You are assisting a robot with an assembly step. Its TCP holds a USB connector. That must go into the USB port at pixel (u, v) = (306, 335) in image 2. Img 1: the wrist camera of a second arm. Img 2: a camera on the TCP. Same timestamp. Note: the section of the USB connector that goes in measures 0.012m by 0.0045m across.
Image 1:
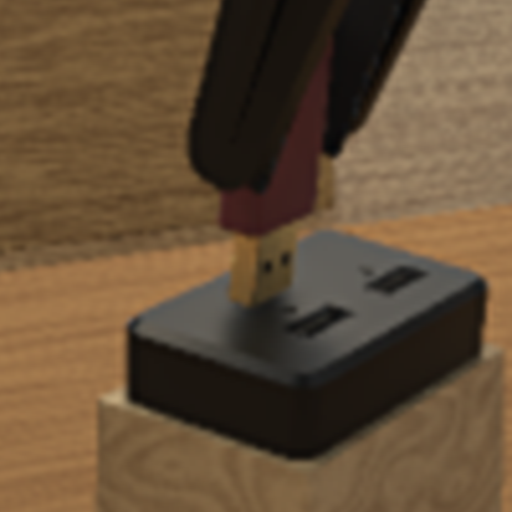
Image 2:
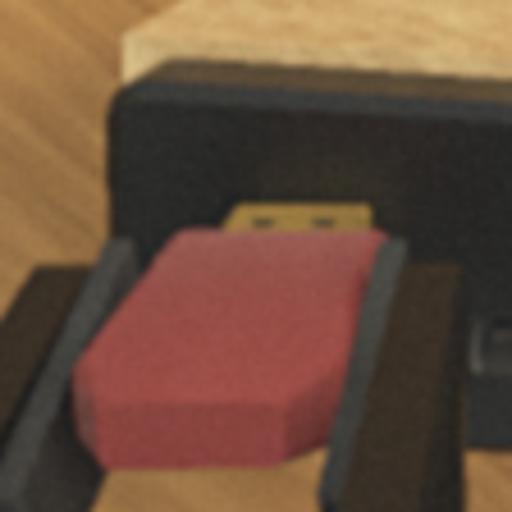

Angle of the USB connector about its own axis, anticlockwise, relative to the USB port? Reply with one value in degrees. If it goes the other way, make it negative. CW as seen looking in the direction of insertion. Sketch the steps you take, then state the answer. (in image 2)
Across its tip, its midline runs from [239, 228] to [370, 227]
Matched to the USB port, that would run from [239, 224] to [370, 231]
So it's rolled about 4° anticlockwise
Answer: 4
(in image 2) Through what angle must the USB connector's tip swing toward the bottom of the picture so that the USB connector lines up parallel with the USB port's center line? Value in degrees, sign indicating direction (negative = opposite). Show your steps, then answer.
Tip at [304, 228]
30 mm back along its center line: [241, 343]
If it were straight, that would be at [227, 333]
The difference has a component of 9.3 px toward the bottom of the picture
At about 12.48 px/mm, that's 9.3 / 12.48 = 0.7 mm
Its rear end leans asin(0.7 / 30) = 1° that way, so its tip points toward the top of the picture
Answer: 1
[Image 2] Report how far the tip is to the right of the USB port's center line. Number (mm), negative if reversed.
0.6
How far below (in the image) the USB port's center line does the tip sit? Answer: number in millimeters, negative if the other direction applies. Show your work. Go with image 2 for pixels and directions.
Tip at [304, 228], USB port at [306, 335]
Gap along the axis ≈ 1.3 mm
Pushed straight in, it lands at [307, 224]
Its miss has a component of 111.3 px toward the top of the picture
Scale that way ≈ 10.26 px/mm
Offset = 111.3 / 10.26 = 10.8 mm
Answer: -10.8
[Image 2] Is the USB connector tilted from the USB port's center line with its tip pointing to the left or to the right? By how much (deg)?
2° left
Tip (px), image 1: [260, 293]
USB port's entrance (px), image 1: [319, 320]
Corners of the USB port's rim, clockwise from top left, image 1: [280, 328], [328, 303], [356, 312], [309, 337]
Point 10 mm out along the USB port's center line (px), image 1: [323, 259]
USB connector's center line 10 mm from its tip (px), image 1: [266, 232]
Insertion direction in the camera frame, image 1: [-0.10, 0.91, 0.40]
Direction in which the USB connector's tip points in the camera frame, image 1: [-0.14, 0.91, 0.38]
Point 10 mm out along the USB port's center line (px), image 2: [284, 372]
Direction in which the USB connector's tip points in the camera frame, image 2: [-0.03, -0.25, 0.97]
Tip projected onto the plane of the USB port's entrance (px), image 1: [259, 301]
